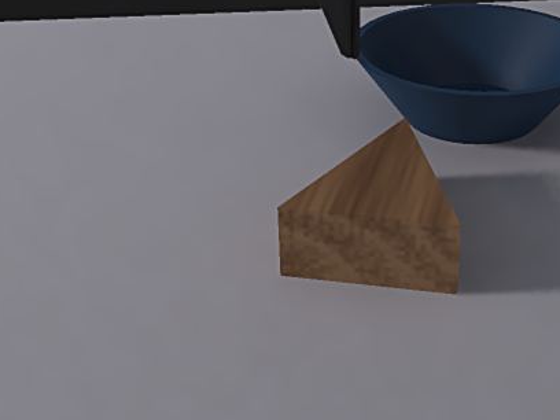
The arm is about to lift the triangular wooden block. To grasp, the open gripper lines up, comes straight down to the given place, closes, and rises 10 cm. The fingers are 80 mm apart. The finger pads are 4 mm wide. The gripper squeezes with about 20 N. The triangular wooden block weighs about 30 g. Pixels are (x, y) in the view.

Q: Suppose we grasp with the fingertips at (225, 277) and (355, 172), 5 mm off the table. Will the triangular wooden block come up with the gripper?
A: No
